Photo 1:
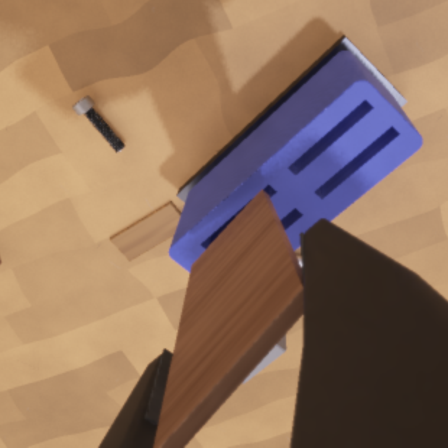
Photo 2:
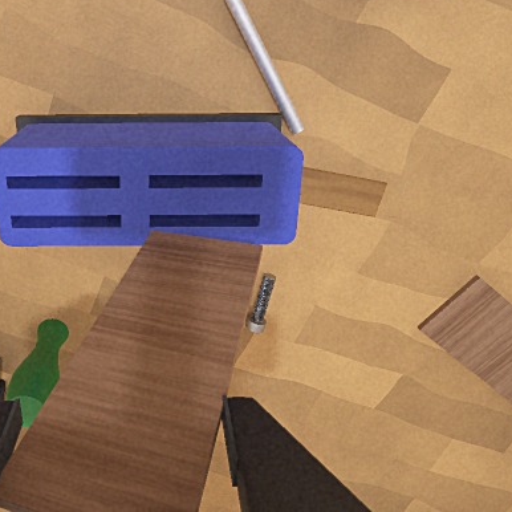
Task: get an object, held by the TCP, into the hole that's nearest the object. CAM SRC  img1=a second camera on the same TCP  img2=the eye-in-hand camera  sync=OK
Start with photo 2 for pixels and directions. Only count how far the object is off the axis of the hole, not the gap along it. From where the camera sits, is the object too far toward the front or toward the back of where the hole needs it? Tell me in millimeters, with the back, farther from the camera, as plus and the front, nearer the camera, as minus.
+3 mm
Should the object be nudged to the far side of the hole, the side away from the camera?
No
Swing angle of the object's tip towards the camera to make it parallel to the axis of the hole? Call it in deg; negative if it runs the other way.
-5
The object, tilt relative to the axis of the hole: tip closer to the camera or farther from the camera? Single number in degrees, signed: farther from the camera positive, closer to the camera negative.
-5
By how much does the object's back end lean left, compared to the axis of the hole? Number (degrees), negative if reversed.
20
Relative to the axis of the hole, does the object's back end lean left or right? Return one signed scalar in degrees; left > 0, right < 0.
20
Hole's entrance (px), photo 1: (237, 218)
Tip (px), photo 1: (230, 229)
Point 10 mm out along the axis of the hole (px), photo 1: (235, 234)
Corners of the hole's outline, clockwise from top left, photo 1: (199, 244), (268, 184), (277, 191), (208, 251)
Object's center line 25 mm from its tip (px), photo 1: (231, 250)
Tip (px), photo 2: (205, 241)
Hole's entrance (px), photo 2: (204, 220)
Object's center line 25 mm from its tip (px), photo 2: (185, 287)
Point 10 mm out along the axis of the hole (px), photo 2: (207, 231)
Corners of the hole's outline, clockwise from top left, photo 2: (149, 214), (260, 214), (259, 226), (149, 227)
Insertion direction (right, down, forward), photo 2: [0.00, -0.34, 0.94]
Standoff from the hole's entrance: 11 mm
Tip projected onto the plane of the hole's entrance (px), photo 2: (202, 228)
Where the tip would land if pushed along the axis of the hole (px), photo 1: (232, 213)
